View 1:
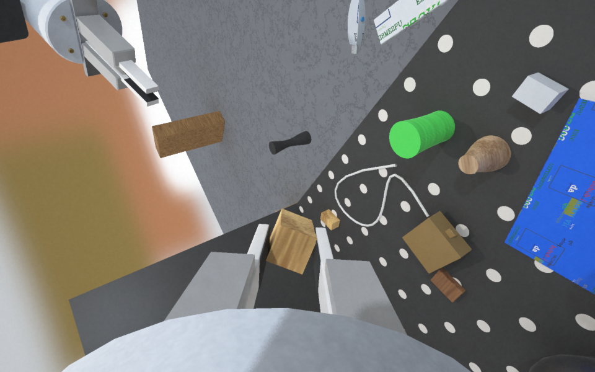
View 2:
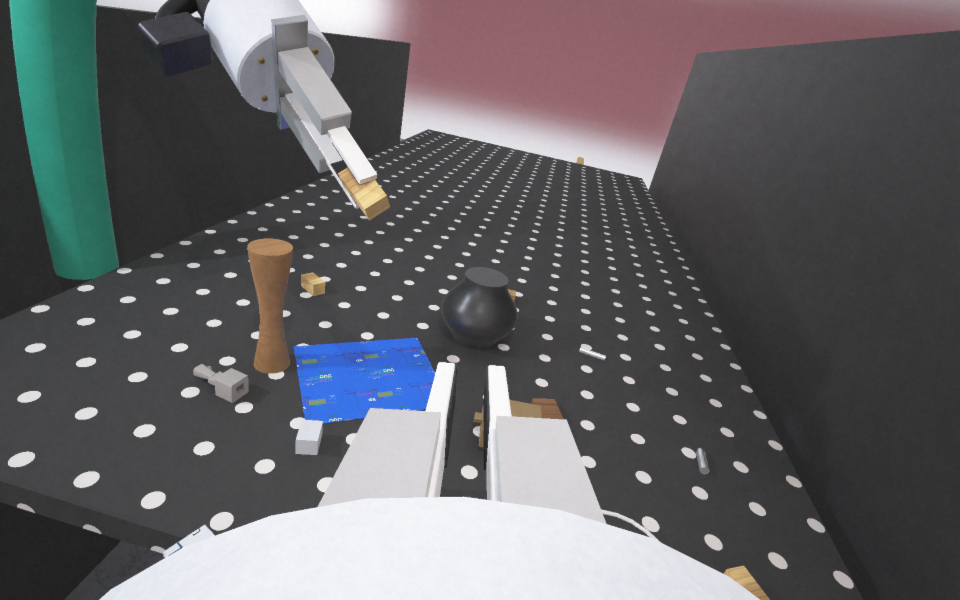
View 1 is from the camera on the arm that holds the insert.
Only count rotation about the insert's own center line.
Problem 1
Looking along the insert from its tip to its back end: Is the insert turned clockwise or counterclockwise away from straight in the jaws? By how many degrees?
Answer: 19° counterclockwise
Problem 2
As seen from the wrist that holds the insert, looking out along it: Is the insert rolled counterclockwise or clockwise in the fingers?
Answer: Clockwise
